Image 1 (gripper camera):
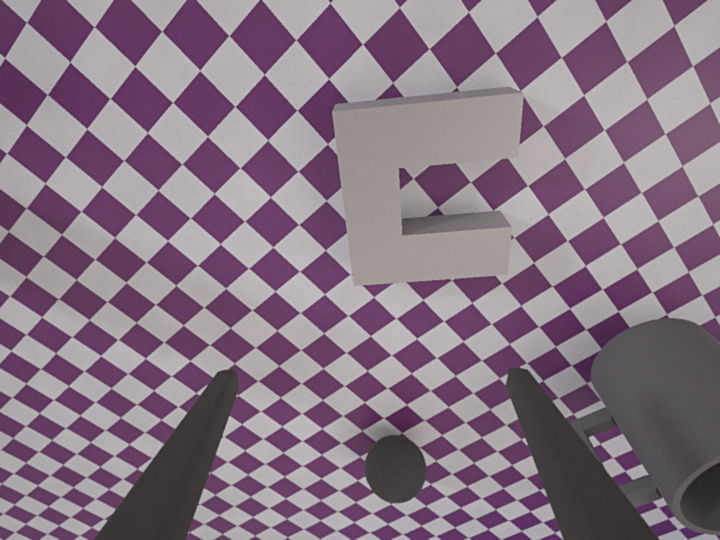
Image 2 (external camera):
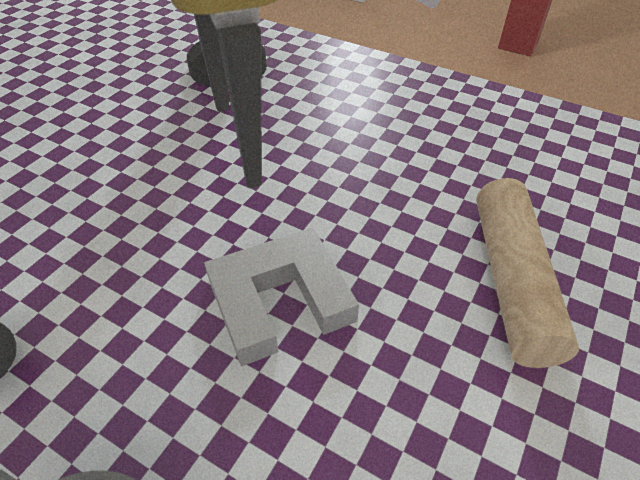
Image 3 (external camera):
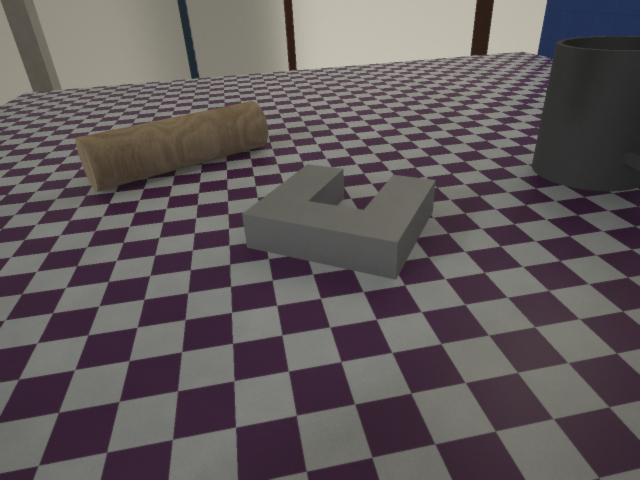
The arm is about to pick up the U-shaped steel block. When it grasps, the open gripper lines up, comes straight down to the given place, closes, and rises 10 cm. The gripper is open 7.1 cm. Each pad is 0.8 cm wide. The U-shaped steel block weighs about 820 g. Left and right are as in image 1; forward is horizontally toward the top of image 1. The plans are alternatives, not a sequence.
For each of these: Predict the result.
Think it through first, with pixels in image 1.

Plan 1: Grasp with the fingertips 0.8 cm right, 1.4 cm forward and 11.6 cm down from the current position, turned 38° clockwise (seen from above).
Open fingertips: (326, 140) and (441, 225)
Their height above the table: 0.8 cm
Way in: a finger hits the U-shaped steel block at (442, 241).
Answer: A finger hits the U-shaped steel block on the way in.

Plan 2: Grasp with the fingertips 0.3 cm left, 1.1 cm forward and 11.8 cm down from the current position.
Open fingertips: (293, 190) and (437, 187)
Their height above the table: 0.6 cm
Way in: clear.
The fingers overlap it by 1.5 cm from their tips.
Width at the pads: 2.6 cm
Once gripped, the pads press on it head-on.
Weight: about 820 g
Center of mass: (416, 194), 2.3 cm horizontally from the middle of where it's gripped
The pads can hold that.
Answer: It's held firmly, and lifts cleanly.

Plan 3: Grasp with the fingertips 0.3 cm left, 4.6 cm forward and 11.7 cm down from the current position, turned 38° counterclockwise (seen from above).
Open fingertips: (308, 164) and (430, 58)
Their height above the table: 0.7 cm
Way in: clear.
The fingers overlap it by 1.4 cm from their tips.
They meet a corner or a slope.
That's too steep for friction to hold.
Answer: It slips out as the fingers close.

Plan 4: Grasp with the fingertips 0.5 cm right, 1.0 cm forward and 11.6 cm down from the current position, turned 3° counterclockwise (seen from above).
Open fingertips: (309, 198) and (453, 187)
Their height above the table: 0.8 cm
Way in: clear.
The fingers overlap it by 1.3 cm from their tips.
Width at the pads: 2.6 cm
Once gripped, the pads press on it head-on.
Weight: about 820 g
Center of mass: (416, 194), 2.3 cm horizontally from the middle of where it's gripped
The pads can hold that.
Answer: It's held firmly, and lifts cleanly.

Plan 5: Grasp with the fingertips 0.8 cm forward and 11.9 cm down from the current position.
Open fingertips: (299, 196) and (441, 193)
Their height above the table: 0.5 cm
Way in: clear.
The fingers overlap it by 1.7 cm from their tips.
Width at the pads: 2.6 cm
Once gripped, the pads press on it head-on.
Weight: about 820 g
Center of mass: (416, 194), 2.3 cm horizontally from the middle of where it's gripped
The pads can hold that.
Answer: It's held firmly, and lifts cleanly.

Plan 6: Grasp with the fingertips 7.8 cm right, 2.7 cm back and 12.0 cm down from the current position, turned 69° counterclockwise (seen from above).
Open fingertips: (484, 307) and (550, 197)
Their height above the table: 0.4 cm
Way in: clear.
Between the pads: nothing. They close 0.4 cm to the side of it.
Answer: The fingers miss it, and close on air.

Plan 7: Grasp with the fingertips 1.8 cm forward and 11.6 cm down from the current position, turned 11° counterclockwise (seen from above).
Open fingertips: (299, 192) and (443, 162)
Their height above the table: 0.8 cm
Way in: a finger hits the U-shaped steel block at (455, 161).
Answer: A finger hits the U-shaped steel block on the way in.

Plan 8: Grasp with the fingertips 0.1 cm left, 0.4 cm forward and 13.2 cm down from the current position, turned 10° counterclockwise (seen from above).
Open fingertips: (303, 206) and (434, 182)
Their height above the table: -0.9 cm
Way in: a finger hits the table at (295, 217).
Answer: A finger hits the table on the way in.
